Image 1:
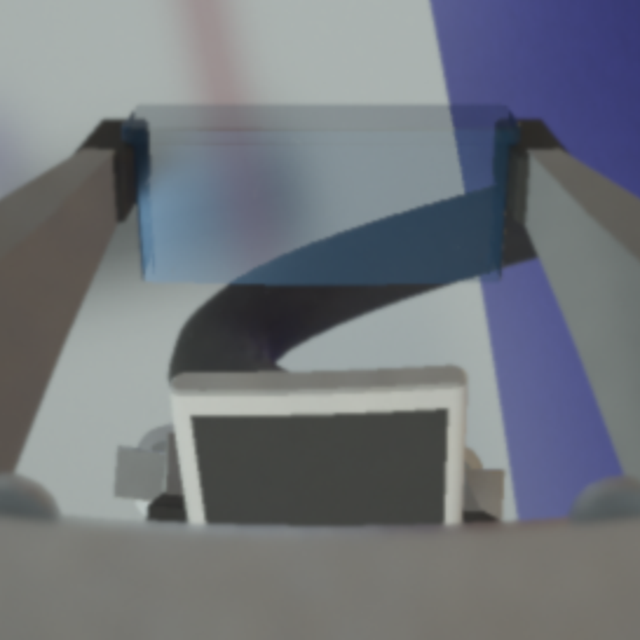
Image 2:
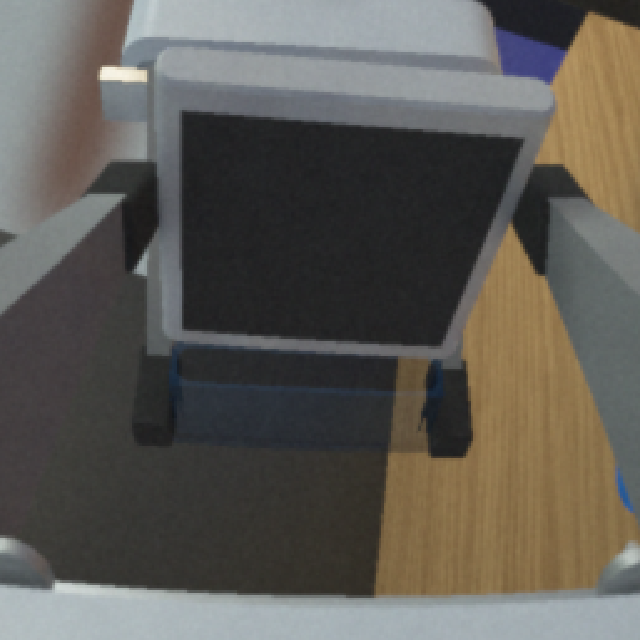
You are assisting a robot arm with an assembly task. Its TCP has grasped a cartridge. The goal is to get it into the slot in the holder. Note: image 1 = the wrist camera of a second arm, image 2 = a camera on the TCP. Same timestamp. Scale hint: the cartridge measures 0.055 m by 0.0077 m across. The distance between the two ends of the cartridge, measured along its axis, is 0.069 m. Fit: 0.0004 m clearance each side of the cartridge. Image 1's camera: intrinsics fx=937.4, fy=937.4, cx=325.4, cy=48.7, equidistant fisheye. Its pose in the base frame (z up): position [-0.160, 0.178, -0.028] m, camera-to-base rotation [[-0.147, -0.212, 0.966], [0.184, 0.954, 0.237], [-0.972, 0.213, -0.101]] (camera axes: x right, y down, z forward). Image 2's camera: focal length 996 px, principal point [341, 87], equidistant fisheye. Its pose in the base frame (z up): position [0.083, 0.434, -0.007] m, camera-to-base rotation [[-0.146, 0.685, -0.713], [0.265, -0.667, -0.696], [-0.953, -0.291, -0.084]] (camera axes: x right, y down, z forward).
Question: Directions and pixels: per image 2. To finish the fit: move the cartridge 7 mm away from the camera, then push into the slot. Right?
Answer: No. Swing the cartridge's back end 2° left, pivoting on its leading end. Then make that move, and guide it straight in.
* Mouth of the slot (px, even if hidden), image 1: [321, 269]
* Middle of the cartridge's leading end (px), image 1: [317, 379]
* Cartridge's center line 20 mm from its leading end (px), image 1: [322, 463]
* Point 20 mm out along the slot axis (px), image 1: [321, 371]
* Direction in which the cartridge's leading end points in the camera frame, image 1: [-0.04, -0.97, -0.24]
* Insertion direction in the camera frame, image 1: [0.00, -0.98, -0.21]
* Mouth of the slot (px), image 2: [307, 370]
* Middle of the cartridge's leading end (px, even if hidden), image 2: [310, 335]
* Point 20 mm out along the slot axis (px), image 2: [313, 321]
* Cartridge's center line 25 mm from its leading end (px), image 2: [325, 261]
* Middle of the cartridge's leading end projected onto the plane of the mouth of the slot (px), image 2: [303, 399]
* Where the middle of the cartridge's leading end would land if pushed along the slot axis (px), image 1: [317, 252]
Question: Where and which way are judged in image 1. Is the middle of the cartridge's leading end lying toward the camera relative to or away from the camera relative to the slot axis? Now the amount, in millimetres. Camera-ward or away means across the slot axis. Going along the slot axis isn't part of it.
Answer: 7 mm away
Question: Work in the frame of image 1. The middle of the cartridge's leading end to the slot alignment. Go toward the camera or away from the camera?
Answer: Toward
